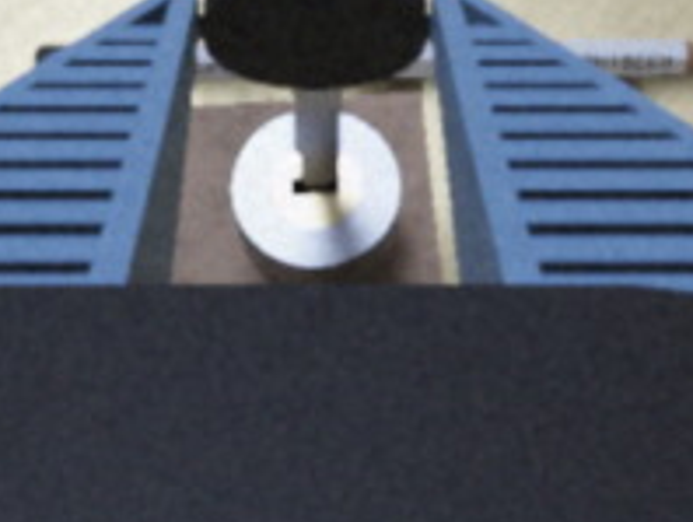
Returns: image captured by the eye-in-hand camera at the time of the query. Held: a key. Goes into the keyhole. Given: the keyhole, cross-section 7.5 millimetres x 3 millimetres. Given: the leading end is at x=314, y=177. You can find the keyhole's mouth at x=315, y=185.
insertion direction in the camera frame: [0.02, 0.57, 0.82]
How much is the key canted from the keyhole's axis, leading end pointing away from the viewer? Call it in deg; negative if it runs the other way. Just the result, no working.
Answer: 0
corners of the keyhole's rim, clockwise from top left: x=290, y=177, x=340, y=174, x=341, y=193, x=290, y=196
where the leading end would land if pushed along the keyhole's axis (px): x=315, y=180
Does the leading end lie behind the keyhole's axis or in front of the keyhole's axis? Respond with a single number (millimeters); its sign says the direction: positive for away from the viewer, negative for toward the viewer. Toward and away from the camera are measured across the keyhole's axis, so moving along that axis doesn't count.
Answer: 1
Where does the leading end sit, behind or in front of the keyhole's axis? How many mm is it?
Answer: 1 mm behind
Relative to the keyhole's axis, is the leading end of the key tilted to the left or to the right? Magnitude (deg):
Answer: 1° left
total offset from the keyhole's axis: 1 mm
